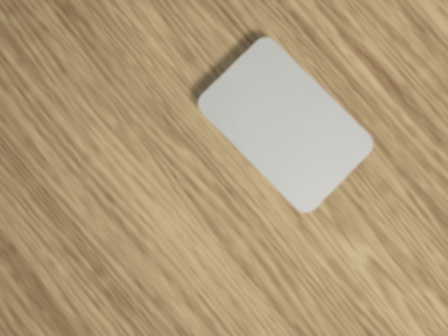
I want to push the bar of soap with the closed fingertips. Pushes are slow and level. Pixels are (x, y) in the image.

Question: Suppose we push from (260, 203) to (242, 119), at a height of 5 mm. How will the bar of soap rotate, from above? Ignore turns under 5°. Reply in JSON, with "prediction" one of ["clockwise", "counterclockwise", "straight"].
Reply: {"prediction": "clockwise"}
